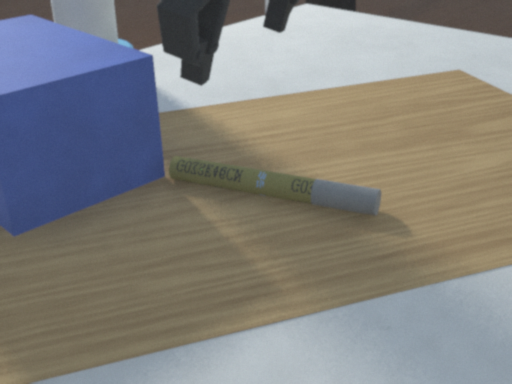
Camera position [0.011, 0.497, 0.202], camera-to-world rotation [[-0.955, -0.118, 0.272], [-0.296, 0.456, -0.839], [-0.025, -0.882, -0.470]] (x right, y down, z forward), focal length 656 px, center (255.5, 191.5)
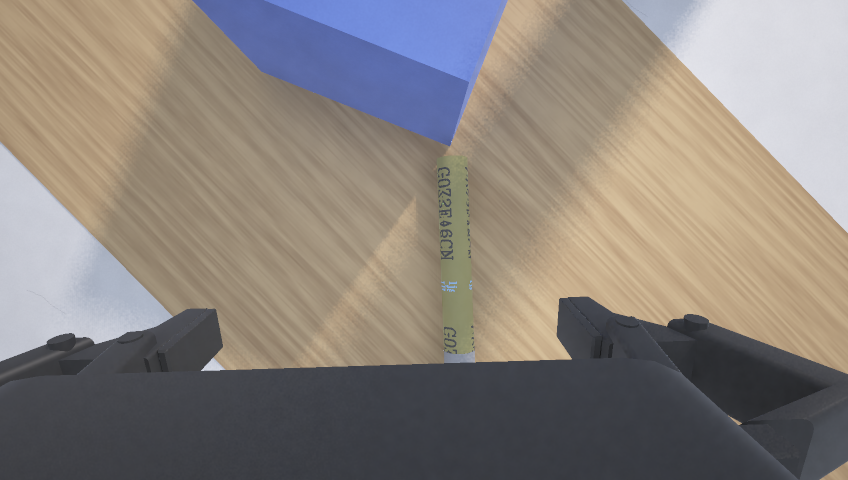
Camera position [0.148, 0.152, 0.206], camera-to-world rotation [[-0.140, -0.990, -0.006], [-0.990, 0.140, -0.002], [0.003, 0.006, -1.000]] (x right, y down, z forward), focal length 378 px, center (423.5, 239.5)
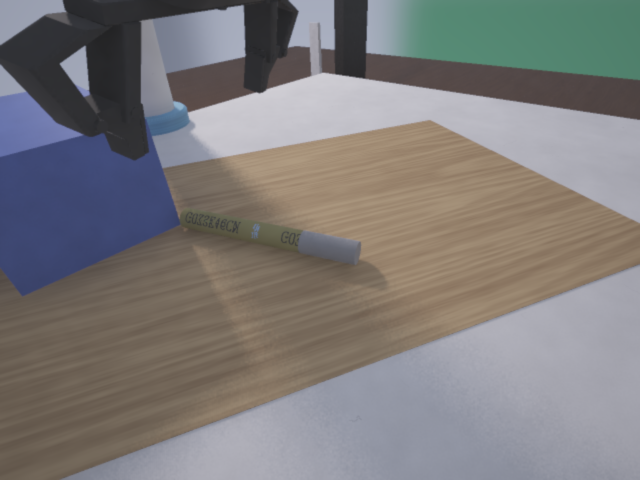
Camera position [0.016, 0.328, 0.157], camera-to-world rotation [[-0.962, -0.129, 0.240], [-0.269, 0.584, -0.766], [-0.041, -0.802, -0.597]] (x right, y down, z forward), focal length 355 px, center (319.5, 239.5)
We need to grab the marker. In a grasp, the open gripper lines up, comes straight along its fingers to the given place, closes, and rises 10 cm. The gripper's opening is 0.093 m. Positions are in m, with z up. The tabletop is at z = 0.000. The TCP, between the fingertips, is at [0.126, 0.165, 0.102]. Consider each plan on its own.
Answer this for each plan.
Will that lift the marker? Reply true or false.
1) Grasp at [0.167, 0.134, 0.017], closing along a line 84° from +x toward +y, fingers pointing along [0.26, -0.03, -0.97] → false
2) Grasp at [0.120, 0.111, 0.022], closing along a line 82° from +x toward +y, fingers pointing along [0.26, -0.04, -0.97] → false
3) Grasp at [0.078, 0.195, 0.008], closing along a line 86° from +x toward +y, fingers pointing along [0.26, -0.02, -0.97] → false
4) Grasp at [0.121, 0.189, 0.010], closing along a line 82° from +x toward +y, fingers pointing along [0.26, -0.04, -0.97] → false
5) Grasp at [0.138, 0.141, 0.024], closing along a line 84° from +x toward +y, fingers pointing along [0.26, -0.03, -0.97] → false
